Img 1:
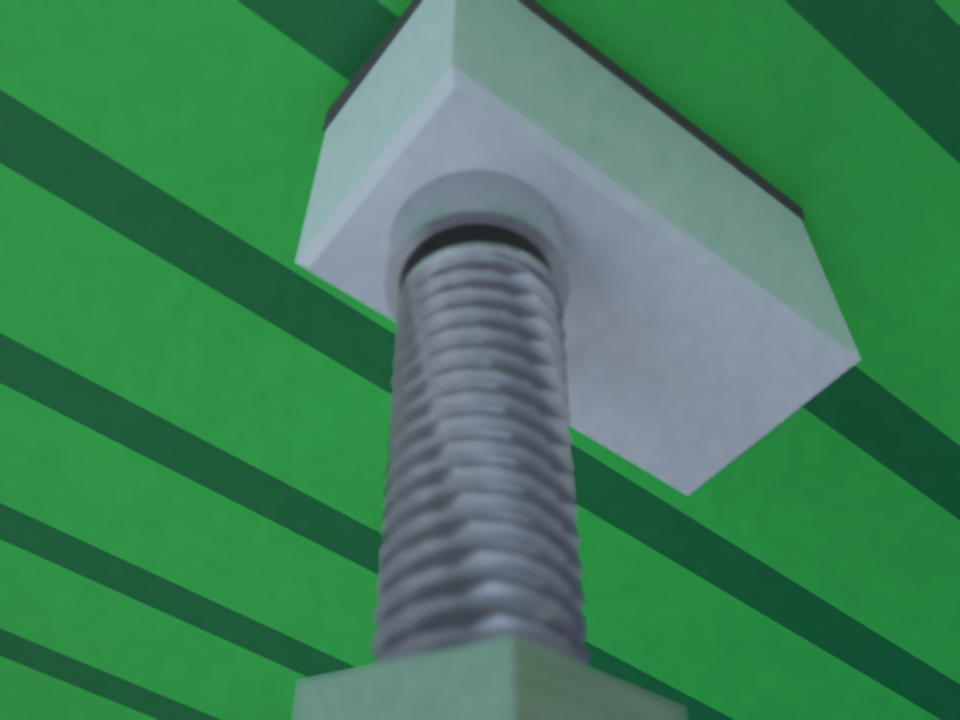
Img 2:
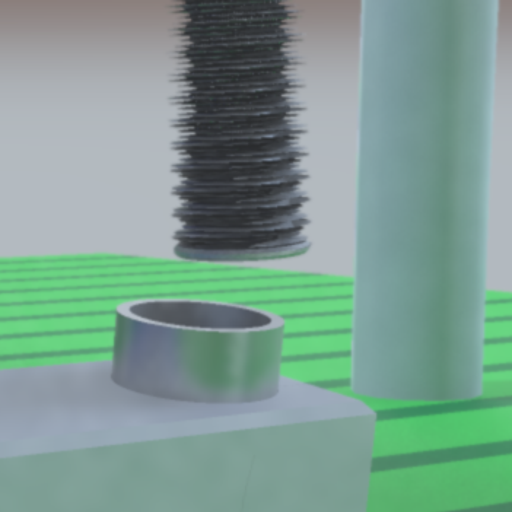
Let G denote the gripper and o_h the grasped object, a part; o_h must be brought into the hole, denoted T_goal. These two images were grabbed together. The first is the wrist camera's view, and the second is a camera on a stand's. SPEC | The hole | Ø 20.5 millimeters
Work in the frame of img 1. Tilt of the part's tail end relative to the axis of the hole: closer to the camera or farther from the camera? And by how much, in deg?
7° farther
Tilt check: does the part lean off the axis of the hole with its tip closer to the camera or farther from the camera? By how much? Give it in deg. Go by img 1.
7° closer
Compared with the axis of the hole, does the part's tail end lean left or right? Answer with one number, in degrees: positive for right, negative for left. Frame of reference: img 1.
0
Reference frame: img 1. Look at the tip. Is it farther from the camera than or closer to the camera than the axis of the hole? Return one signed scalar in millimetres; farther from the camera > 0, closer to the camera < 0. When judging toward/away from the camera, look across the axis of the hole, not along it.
-5
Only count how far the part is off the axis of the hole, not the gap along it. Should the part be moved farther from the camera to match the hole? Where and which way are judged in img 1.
Yes
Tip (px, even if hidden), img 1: (480, 300)
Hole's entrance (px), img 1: (477, 290)
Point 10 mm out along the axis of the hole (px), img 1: (476, 337)
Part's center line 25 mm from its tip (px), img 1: (479, 462)
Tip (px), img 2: (241, 253)
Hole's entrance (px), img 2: (200, 314)
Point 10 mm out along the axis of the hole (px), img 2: (206, 246)
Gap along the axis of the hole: 10 mm
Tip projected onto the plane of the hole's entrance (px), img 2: (235, 319)
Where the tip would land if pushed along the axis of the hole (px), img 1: (480, 256)
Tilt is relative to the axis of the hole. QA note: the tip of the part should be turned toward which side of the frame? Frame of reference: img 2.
Left
